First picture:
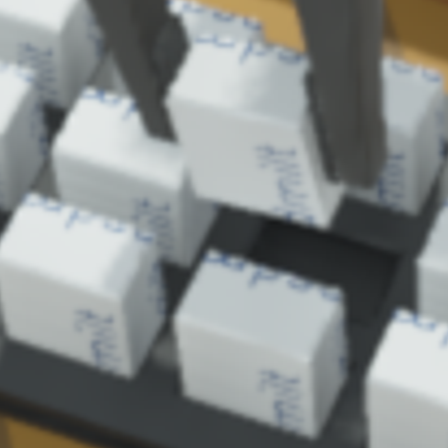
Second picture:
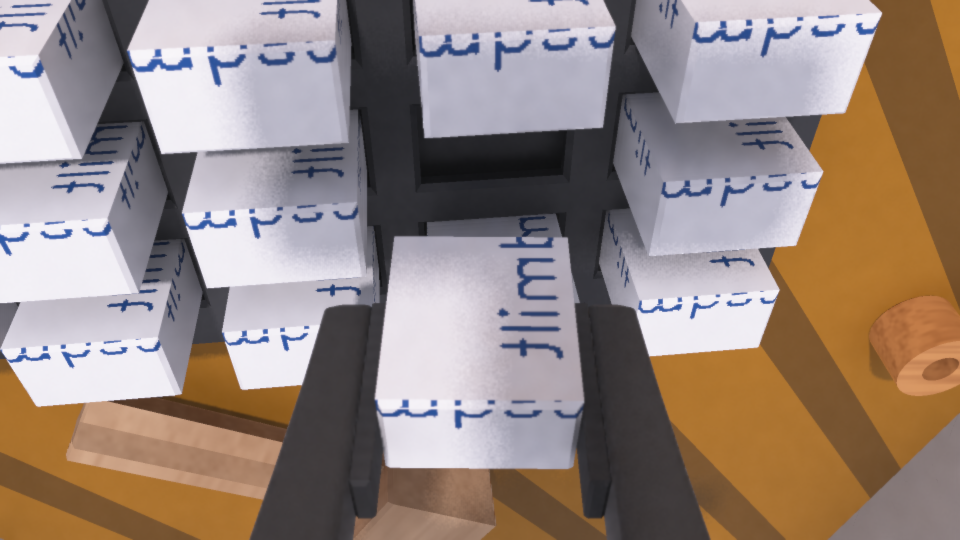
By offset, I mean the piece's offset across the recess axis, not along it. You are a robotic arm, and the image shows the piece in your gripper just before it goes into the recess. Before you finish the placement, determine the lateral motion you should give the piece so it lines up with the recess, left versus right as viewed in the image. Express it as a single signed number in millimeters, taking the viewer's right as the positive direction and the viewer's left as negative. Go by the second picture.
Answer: +5.3 mm
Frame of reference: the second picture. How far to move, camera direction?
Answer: 1.9 mm toward the camera.
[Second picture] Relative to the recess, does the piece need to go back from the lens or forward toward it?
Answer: Forward toward the lens, 1.9 mm.
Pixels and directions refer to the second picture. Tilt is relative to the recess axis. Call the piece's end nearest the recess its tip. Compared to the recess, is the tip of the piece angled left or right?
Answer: Right.
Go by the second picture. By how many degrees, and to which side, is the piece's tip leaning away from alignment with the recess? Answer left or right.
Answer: 7 degrees, right
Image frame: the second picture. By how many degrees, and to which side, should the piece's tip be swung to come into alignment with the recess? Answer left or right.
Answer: 7 degrees, left
